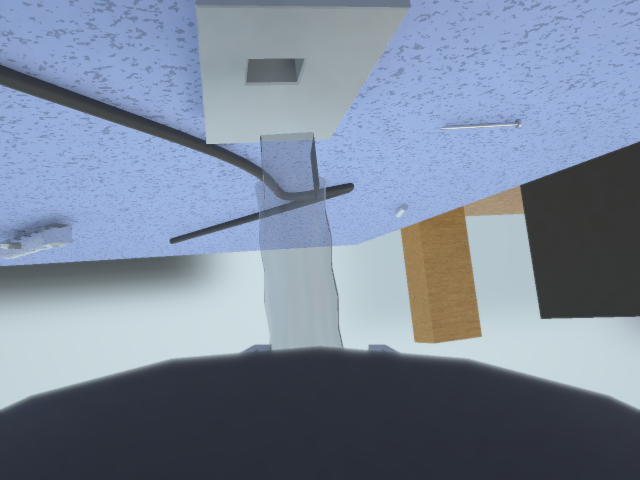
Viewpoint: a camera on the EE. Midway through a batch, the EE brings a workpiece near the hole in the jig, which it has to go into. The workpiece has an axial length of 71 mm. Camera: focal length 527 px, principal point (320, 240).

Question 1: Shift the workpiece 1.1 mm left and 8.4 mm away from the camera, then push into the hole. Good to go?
No. Swing the workpiece's rear end 6° away from the camera, pivoting on its tip. Twist it 5° clockwise, as seen from its rear end. Then make that move, and push it straight in.

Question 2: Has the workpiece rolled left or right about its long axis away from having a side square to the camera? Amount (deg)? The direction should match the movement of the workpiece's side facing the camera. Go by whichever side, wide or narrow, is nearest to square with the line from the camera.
4° right

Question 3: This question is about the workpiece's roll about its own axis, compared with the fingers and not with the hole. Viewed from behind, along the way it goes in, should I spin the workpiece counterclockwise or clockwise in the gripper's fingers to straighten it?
counterclockwise
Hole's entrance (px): (274, 72)
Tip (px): (286, 144)
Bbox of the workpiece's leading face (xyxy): [261, 131, 312, 155]
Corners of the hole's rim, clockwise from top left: (249, 60), (305, 59), (297, 83), (246, 84)
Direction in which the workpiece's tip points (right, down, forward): [-0.11, -0.97, 0.23]
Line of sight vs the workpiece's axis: 66°
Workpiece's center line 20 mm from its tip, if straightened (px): (294, 227)
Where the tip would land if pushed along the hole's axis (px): (277, 56)
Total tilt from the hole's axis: 6°
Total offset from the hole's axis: 8.5 mm
